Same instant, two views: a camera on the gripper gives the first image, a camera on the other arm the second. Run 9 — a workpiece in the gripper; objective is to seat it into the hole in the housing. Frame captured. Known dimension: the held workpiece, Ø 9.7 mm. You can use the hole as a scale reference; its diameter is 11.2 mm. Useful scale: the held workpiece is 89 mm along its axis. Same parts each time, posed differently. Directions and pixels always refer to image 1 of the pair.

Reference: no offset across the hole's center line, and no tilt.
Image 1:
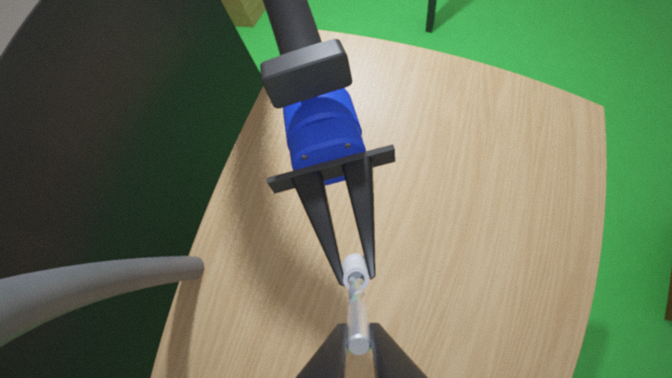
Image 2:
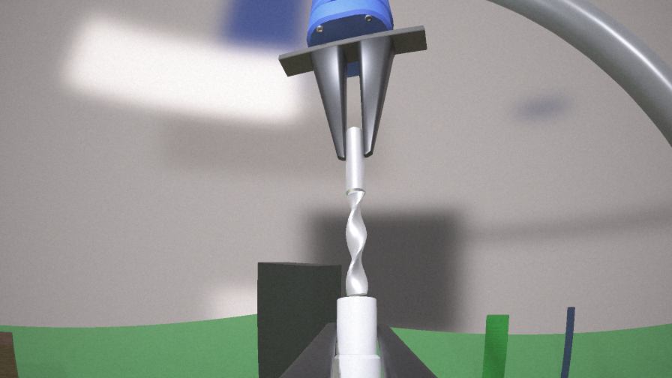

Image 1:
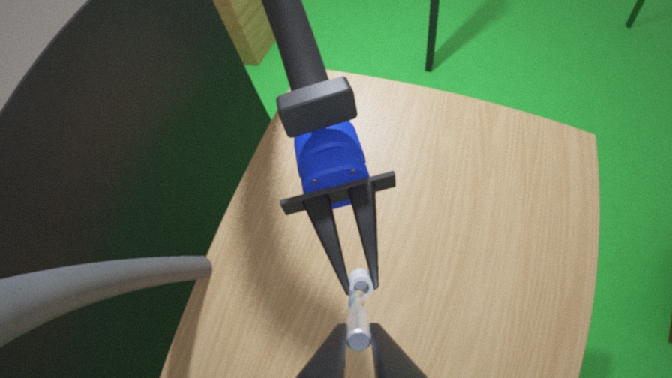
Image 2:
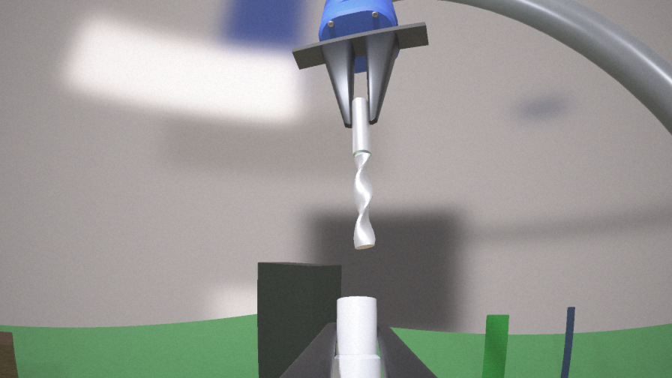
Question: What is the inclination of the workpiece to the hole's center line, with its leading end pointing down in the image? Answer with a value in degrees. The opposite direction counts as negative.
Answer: 0
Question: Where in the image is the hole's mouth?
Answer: [361, 288]

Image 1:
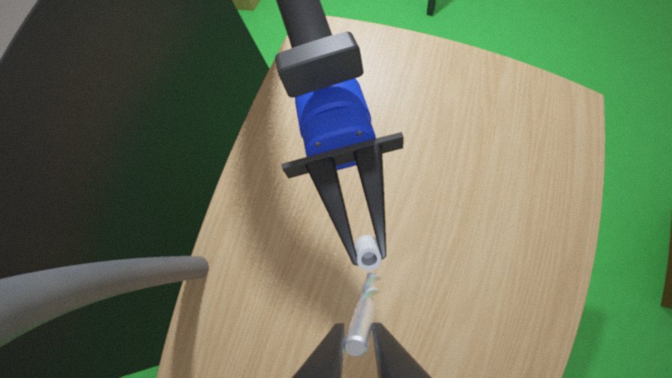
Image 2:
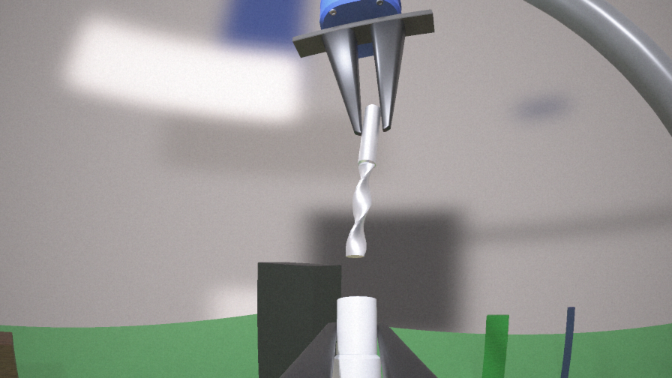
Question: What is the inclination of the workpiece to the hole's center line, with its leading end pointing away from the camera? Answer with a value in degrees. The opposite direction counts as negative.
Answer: 2
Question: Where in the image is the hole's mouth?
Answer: [369, 259]

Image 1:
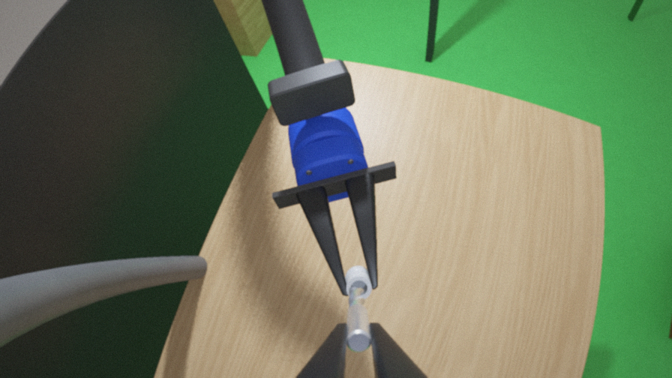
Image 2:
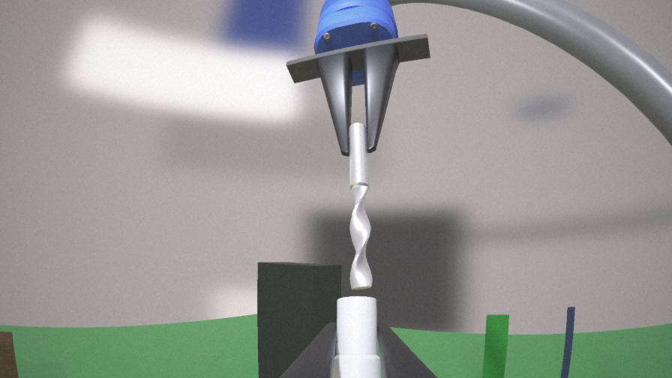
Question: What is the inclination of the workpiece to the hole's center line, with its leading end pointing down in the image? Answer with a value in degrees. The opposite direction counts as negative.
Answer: 0
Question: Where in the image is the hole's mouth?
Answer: [359, 288]

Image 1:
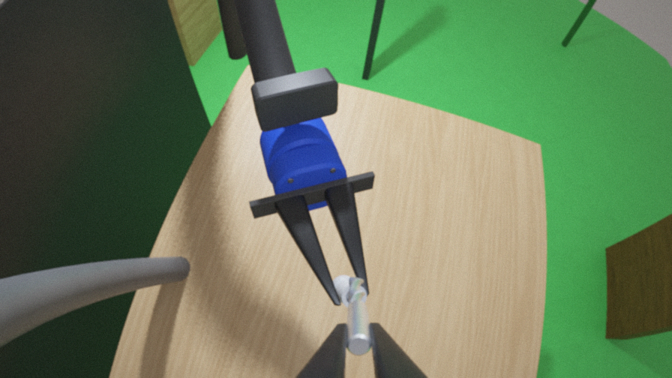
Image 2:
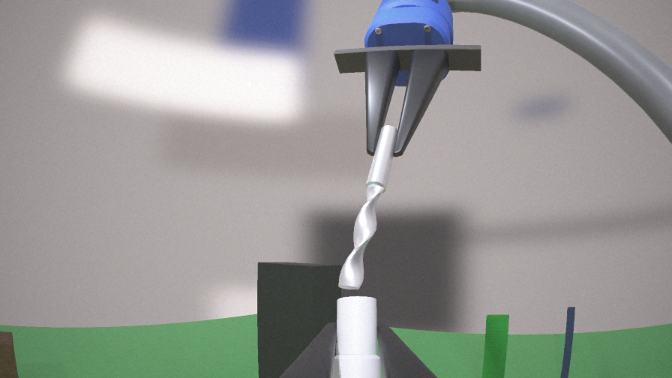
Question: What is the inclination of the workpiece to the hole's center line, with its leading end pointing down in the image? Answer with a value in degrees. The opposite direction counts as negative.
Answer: -8
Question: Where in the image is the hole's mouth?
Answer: [354, 296]

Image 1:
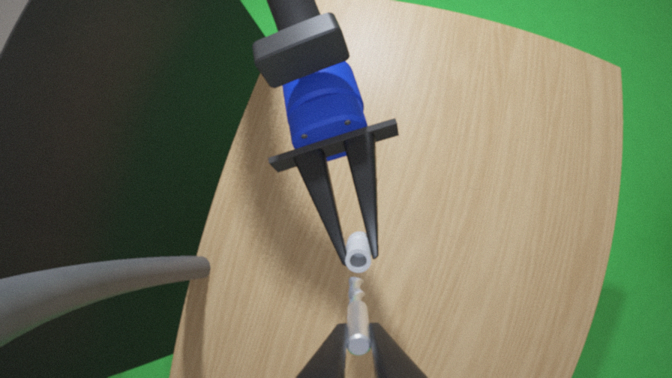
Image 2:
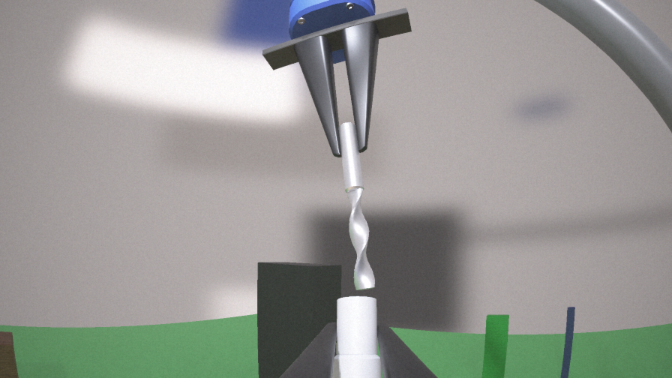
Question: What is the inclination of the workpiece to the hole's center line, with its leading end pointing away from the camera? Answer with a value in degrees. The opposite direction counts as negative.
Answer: 8
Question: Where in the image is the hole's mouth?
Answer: [358, 261]
